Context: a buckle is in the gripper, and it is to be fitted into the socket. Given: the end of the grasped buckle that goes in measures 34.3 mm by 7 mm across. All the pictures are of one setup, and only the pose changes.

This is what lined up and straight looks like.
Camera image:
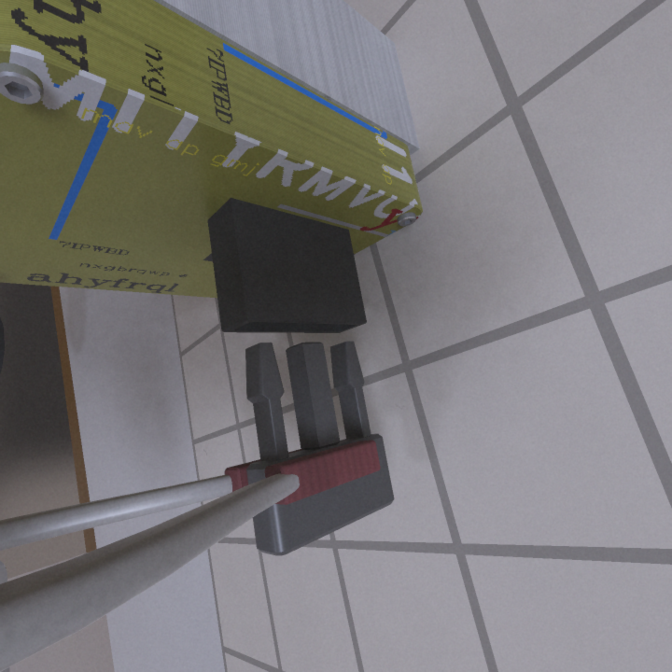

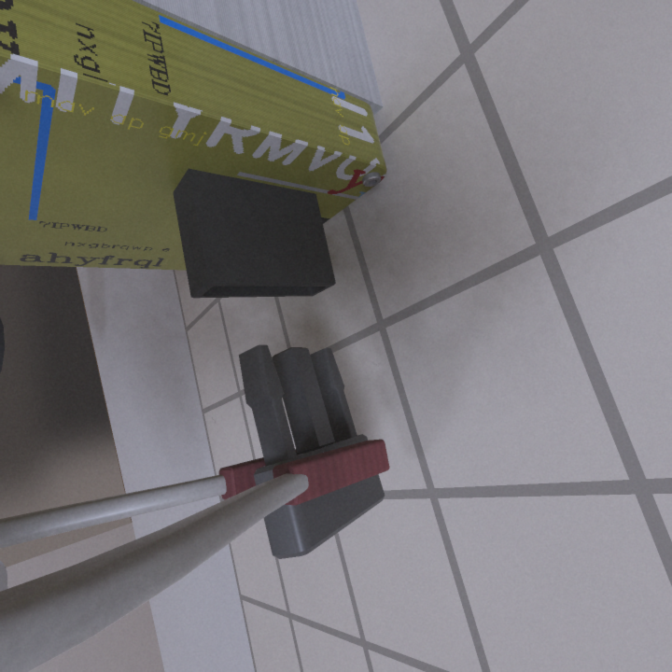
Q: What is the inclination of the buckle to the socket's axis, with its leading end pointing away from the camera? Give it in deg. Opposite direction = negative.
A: 6.6
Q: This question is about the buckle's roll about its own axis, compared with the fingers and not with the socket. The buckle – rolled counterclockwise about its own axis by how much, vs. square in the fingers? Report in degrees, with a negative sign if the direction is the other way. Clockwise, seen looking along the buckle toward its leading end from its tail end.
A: -14.4
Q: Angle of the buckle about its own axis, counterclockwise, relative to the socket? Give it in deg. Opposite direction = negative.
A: -18.7
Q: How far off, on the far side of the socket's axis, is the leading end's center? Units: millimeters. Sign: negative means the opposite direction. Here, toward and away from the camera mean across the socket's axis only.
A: -2.1
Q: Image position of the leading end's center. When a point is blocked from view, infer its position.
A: [289, 351]
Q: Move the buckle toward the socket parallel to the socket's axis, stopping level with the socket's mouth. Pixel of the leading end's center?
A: [276, 287]

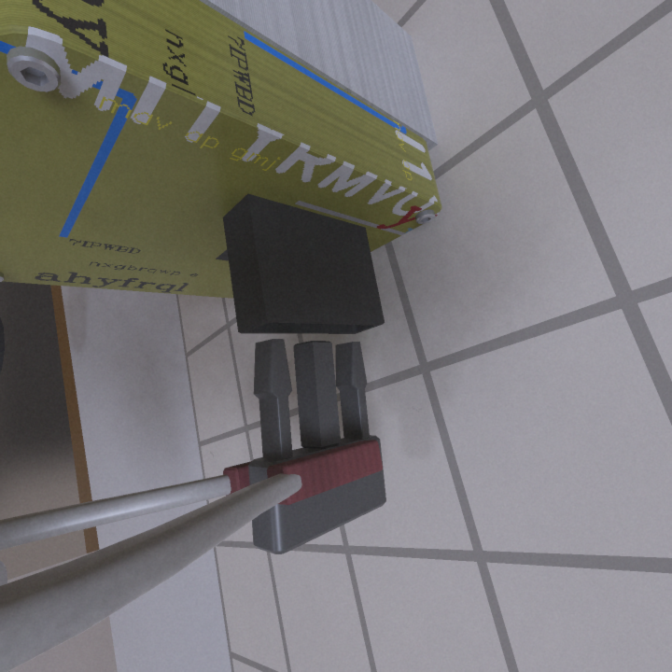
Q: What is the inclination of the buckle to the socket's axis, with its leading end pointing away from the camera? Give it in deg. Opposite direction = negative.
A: -3.2
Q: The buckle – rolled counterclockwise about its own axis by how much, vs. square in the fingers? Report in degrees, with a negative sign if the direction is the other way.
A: -3.9
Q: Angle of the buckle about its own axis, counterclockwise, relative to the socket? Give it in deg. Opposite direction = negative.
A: -3.9
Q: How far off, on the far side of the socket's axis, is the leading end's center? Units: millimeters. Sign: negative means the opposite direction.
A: 1.8
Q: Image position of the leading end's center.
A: [312, 342]
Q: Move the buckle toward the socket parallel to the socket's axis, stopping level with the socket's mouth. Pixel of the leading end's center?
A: [310, 331]

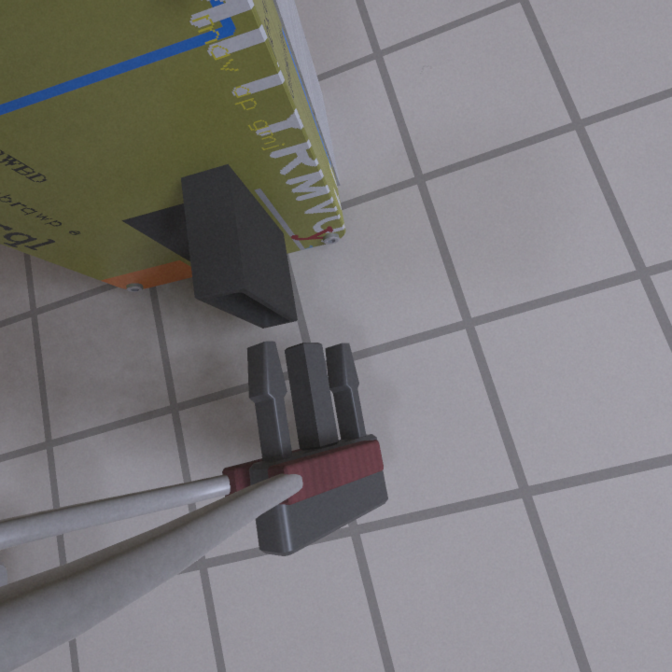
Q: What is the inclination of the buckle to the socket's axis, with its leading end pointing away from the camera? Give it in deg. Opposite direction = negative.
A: 0.0
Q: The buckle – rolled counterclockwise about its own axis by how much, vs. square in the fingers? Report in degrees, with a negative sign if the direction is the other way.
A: -6.0
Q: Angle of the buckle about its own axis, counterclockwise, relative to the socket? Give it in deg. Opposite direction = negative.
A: 29.6
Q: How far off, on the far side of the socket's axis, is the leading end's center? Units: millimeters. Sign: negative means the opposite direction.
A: 0.4
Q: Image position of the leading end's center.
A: [303, 345]
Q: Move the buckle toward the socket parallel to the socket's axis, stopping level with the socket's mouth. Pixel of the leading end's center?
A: [296, 306]

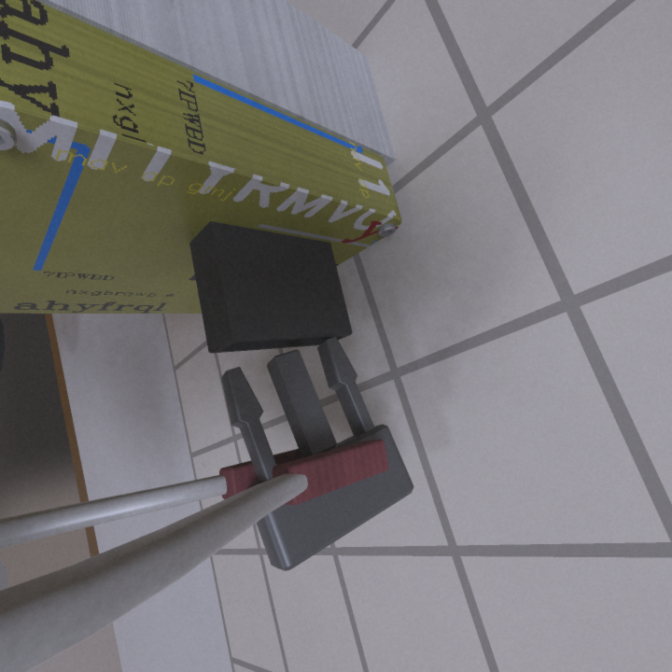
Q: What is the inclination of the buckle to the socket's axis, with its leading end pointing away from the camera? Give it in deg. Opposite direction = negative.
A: 1.1
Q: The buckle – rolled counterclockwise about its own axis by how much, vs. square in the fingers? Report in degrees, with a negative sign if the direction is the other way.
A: 14.8
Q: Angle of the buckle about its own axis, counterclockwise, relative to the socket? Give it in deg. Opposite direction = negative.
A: 15.6
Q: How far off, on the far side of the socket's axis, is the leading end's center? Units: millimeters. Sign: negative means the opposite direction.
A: -2.5
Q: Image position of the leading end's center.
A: [281, 356]
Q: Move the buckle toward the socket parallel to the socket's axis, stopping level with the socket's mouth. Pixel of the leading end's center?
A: [279, 343]

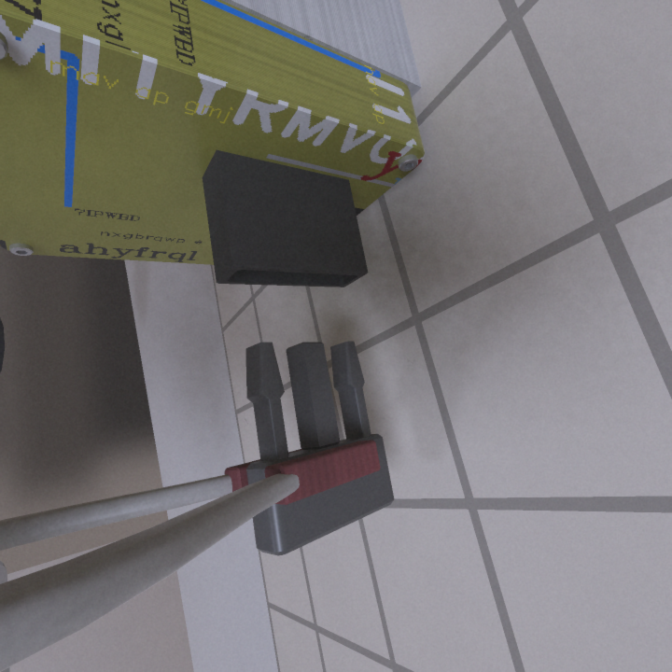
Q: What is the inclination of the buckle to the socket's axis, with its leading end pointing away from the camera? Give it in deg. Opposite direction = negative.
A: 0.4
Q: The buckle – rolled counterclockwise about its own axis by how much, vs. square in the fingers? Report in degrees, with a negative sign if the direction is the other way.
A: 0.0
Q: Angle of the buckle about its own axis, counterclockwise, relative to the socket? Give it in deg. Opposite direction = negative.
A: -9.3
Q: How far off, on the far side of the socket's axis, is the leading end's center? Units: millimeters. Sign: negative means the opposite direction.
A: 1.9
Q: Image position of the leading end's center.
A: [304, 344]
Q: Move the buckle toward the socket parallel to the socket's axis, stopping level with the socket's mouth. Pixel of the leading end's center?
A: [293, 281]
